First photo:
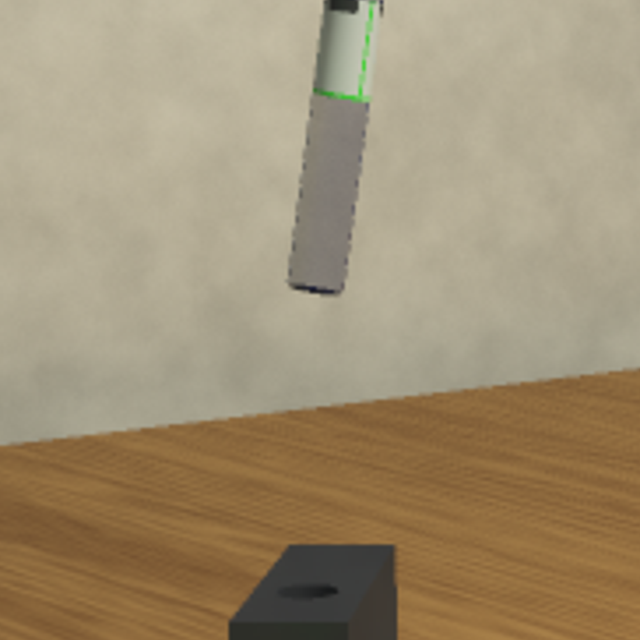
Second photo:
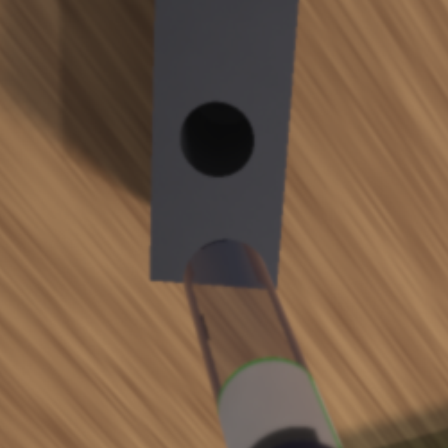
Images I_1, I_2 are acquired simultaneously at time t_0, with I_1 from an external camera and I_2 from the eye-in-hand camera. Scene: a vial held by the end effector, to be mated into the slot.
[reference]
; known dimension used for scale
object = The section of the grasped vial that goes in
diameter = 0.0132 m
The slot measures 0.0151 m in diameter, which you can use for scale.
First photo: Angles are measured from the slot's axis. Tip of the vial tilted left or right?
Left

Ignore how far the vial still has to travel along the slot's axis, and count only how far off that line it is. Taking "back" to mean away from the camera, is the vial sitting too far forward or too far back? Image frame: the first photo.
too far forward

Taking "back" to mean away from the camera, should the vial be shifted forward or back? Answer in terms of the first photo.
back
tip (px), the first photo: (315, 290)
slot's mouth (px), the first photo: (306, 591)
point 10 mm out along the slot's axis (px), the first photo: (305, 550)
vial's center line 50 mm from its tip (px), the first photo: (344, 75)
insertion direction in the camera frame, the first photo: [0.00, 0.98, 0.22]
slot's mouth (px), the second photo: (217, 140)
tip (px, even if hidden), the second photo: (224, 278)
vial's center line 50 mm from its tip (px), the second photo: (274, 422)
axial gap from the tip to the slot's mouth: 0.0724 m
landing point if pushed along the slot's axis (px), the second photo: (239, 148)
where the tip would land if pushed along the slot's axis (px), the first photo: (325, 592)

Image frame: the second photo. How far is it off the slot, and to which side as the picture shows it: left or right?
4.7 mm to the right

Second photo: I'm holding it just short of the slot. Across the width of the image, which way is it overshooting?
To the right.
